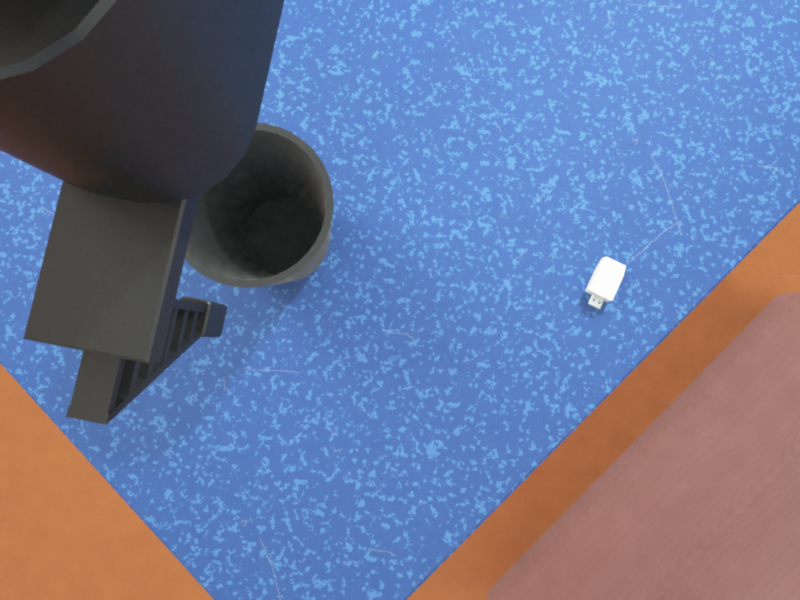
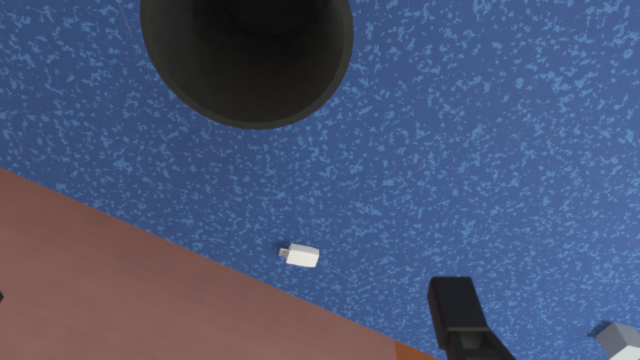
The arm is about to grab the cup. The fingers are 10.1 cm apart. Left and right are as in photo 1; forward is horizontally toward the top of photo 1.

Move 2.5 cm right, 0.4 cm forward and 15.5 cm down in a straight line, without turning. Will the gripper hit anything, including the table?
Yes
